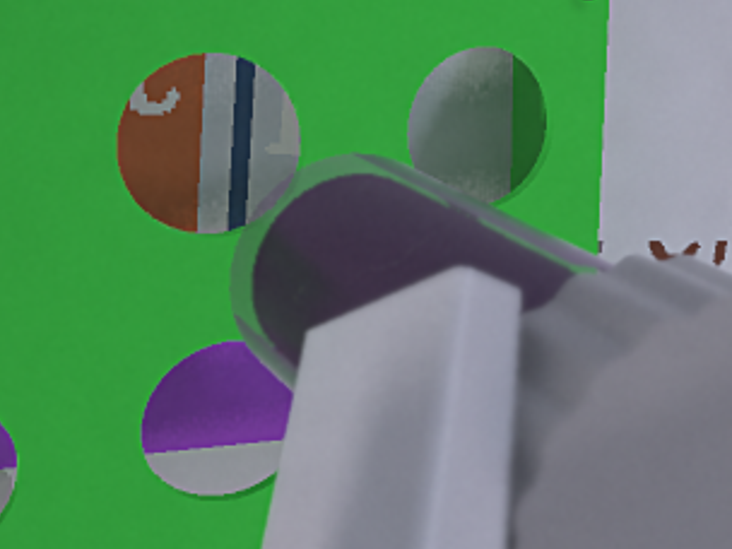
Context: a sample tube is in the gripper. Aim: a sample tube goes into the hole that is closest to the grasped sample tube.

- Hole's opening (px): (215, 147)
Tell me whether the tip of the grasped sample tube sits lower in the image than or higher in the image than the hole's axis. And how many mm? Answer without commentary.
0.9 mm lower
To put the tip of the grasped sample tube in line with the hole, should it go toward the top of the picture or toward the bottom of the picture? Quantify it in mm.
0.9 mm up
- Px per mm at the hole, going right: 6.3
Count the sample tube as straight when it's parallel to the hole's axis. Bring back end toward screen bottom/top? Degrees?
Toward screen top, 2°
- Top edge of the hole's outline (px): (203, 53)
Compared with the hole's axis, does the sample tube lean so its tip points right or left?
Left
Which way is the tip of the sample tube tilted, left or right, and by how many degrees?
Left, 3 degrees
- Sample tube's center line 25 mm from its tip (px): (452, 343)
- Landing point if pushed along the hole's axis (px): (186, 156)
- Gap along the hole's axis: 67.7 mm
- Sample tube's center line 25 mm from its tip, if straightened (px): (442, 339)
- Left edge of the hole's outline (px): (117, 159)
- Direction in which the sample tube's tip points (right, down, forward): [-0.60, -0.31, 0.74]
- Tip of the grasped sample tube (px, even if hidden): (347, 271)
